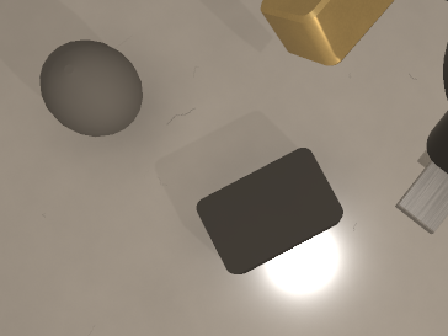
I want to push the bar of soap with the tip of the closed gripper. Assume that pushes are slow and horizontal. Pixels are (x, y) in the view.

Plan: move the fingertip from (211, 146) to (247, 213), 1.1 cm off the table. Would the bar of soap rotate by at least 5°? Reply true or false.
true
